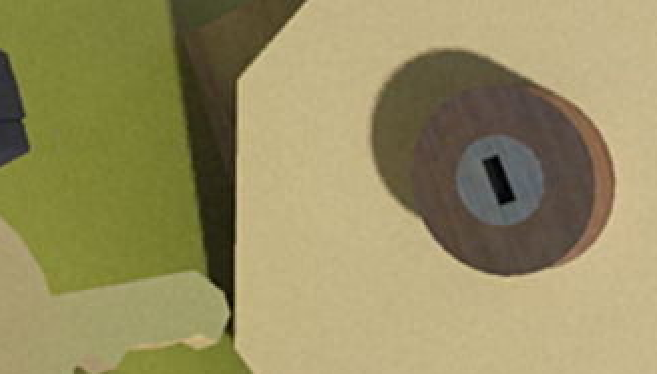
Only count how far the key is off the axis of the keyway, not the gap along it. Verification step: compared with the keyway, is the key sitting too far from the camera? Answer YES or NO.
NO

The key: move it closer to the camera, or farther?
Farther

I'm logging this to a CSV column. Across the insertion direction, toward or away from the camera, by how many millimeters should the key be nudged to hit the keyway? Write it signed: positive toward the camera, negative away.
-5.5

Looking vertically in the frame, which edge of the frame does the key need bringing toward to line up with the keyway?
The top edge
